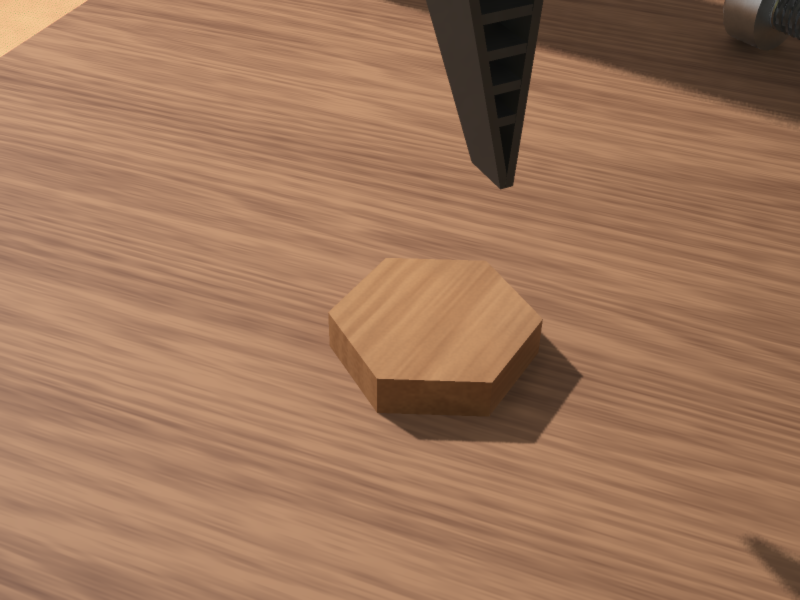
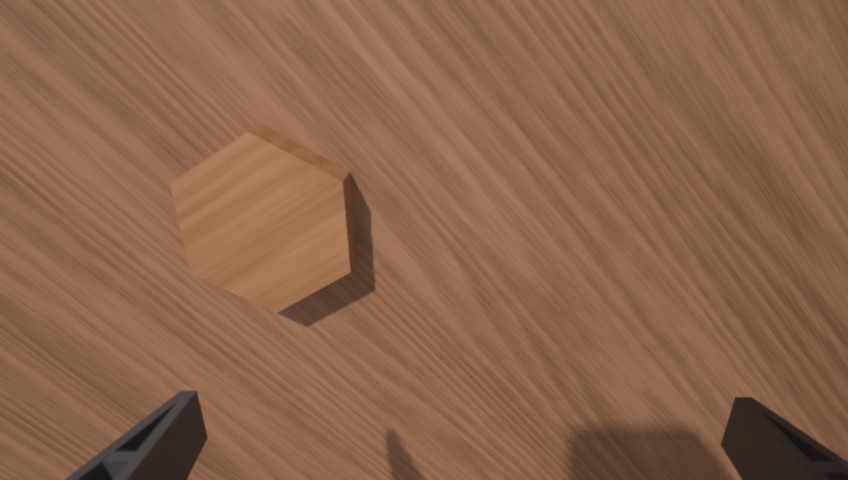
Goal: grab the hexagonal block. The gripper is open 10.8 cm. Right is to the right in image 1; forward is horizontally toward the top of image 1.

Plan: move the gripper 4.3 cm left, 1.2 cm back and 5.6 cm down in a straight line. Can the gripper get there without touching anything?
Yes.
